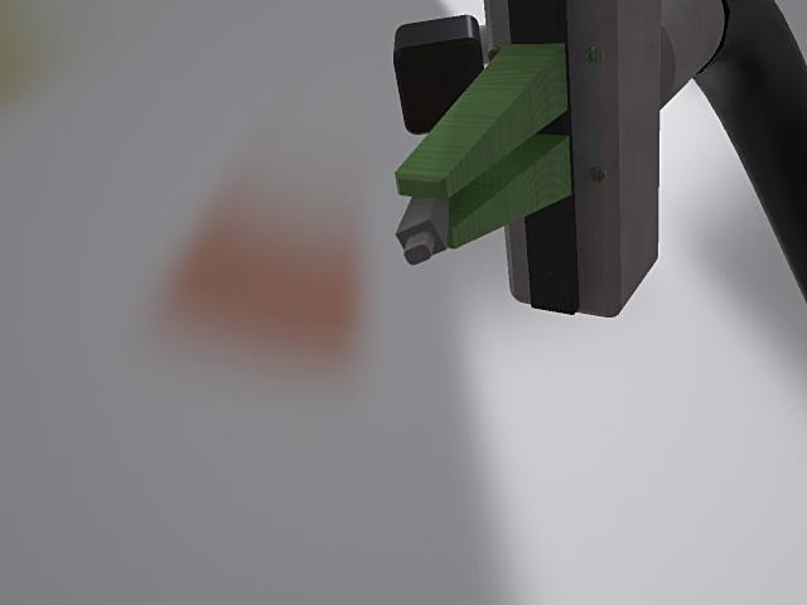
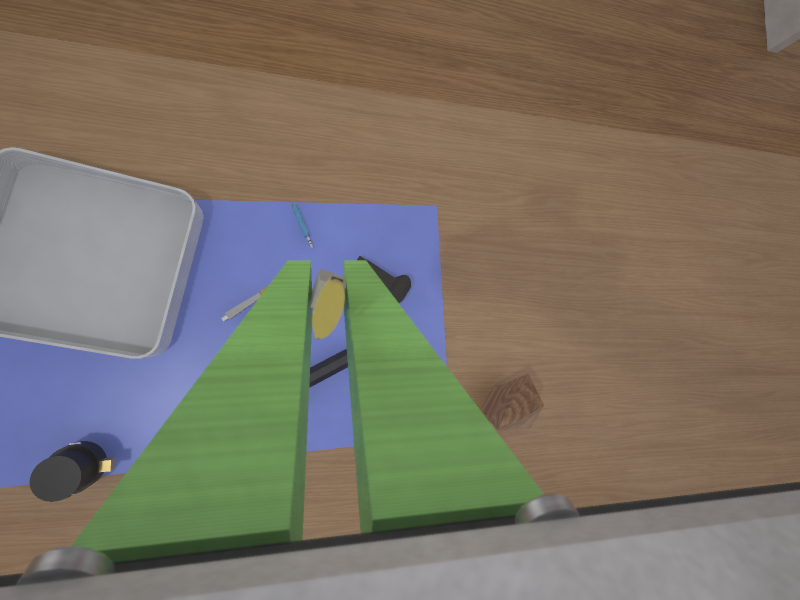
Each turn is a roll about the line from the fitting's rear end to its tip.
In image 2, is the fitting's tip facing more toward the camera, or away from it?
away
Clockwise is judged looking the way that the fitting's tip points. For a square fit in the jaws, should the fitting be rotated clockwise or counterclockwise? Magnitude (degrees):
counterclockwise, 19.3°
